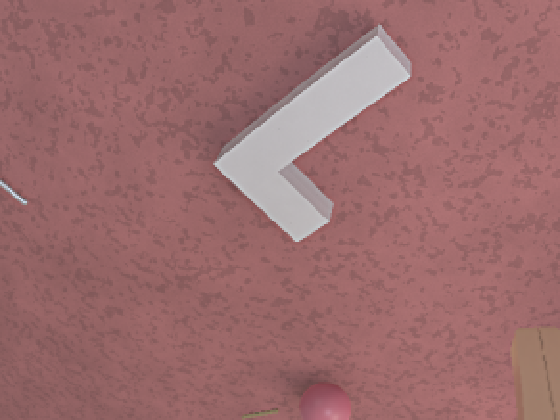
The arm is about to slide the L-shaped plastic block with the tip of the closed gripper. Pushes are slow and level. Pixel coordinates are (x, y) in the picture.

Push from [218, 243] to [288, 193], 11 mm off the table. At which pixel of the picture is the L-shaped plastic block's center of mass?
[302, 138]

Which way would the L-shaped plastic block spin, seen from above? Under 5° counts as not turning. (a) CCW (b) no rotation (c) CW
a
